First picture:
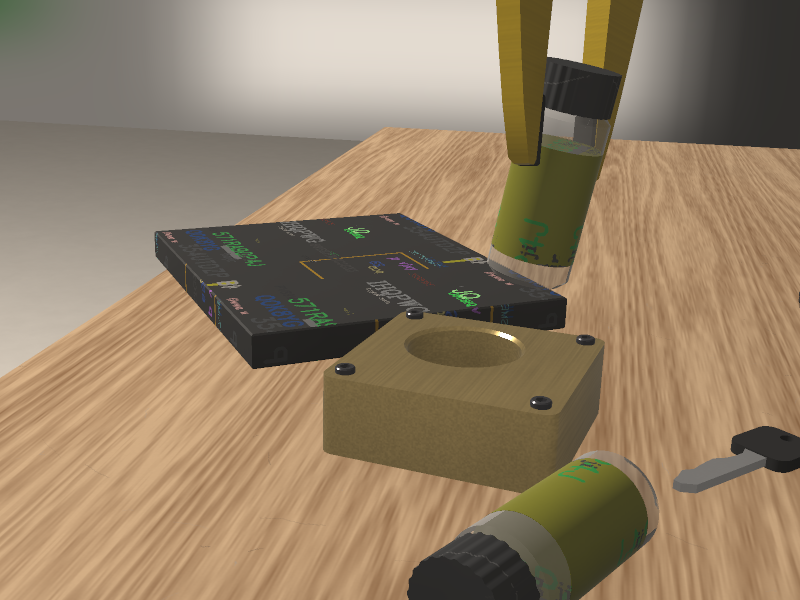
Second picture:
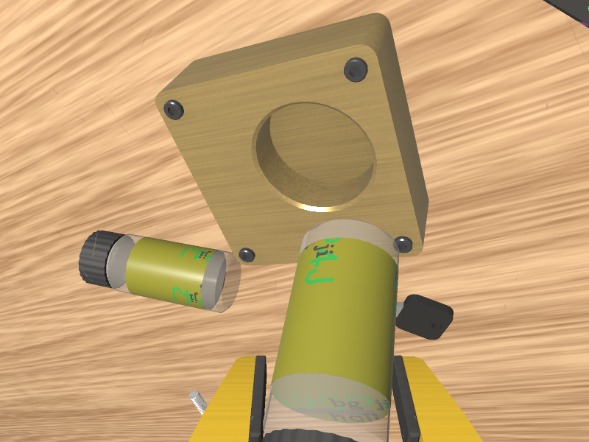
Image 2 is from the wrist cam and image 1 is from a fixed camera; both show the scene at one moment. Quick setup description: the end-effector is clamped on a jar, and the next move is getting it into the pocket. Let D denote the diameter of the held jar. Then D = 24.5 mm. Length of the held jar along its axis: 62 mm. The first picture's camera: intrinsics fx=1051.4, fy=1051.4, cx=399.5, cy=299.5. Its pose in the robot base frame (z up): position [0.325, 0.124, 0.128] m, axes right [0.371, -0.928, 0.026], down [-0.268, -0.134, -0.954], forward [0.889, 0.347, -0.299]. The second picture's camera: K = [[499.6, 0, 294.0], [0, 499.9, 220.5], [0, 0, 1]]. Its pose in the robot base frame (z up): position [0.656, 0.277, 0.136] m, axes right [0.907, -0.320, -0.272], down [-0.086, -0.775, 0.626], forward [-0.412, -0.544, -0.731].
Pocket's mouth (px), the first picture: (464, 345)
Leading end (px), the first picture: (525, 276)
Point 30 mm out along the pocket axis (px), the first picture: (469, 247)
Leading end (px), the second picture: (350, 245)
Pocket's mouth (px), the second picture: (312, 161)
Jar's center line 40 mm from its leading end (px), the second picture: (329, 398)
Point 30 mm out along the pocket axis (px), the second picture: (280, 230)
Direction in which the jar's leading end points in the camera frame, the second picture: [0.18, -0.75, 0.64]
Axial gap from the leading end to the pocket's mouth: 20.3 mm
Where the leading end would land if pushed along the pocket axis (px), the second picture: (364, 198)
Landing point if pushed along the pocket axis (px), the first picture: (521, 341)
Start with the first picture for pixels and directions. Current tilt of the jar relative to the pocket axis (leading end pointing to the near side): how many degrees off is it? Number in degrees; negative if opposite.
-1
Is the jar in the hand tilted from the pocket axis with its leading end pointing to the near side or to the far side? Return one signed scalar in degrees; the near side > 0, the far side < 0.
-1
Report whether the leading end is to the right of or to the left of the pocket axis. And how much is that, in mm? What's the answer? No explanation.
Right, 16.9 mm
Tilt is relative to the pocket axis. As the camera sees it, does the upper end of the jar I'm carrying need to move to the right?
No
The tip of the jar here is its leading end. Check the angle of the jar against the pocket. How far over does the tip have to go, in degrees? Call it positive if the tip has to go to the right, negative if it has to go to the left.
+10°
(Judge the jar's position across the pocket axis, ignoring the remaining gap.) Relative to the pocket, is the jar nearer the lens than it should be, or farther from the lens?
Farther
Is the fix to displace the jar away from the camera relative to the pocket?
No
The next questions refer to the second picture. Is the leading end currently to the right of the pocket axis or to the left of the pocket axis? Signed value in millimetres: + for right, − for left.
17.3
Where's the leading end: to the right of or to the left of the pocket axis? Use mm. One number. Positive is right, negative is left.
17.3
